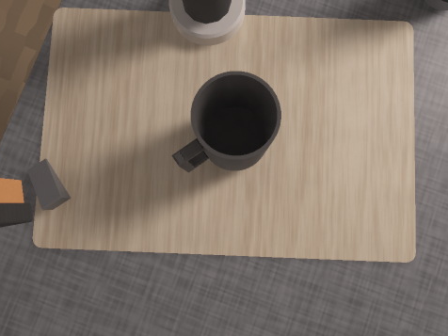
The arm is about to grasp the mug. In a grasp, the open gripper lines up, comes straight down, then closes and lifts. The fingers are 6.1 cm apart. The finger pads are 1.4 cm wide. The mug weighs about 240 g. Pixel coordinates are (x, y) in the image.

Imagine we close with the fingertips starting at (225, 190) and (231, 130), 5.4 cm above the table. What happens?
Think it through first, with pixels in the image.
Way in: clear.
The fingers overlap it by 4.7 cm from their tips.
Width at the pads: 0.5 cm
Once gripped, the pads press on it head-on.
Weight: about 240 g
Center of mass: (230, 132), 3.3 cm horizontally from the middle of where it's gripped
The pads can hold that.
Answer: It's held firmly, and lifts cleanly.
